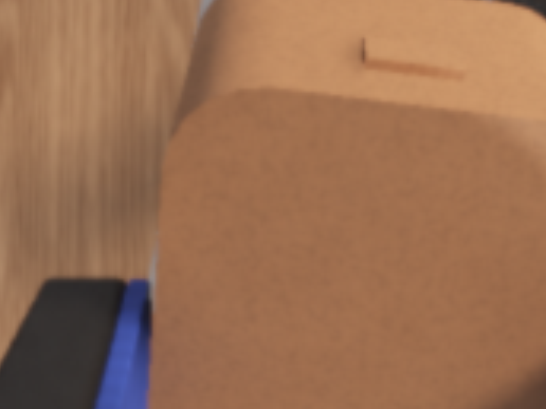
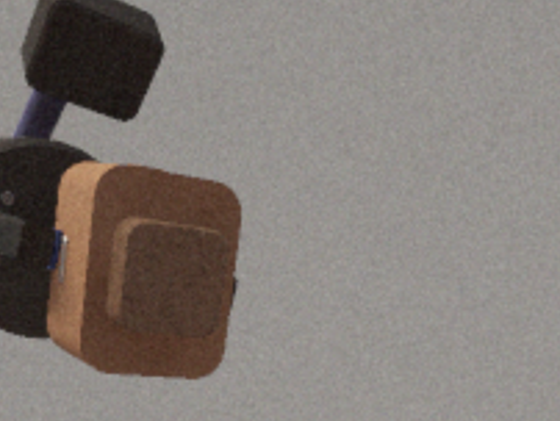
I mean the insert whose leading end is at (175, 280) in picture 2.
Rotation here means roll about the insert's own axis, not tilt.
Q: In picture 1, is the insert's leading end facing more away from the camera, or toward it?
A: Away

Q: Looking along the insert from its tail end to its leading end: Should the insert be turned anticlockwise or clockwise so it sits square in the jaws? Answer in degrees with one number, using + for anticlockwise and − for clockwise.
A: 7
